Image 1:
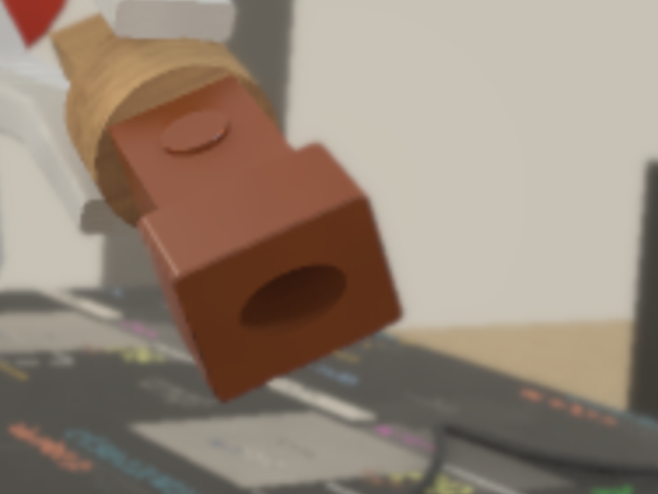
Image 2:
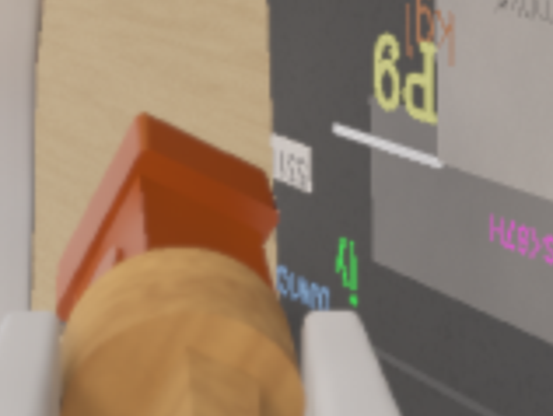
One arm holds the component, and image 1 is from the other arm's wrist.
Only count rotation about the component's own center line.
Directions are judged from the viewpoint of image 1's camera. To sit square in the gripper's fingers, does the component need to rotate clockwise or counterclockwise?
Clockwise
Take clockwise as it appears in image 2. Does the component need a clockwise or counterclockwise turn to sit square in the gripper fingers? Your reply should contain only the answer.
Counterclockwise
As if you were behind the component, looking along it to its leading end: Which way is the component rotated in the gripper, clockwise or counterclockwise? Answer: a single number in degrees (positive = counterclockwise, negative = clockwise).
-28
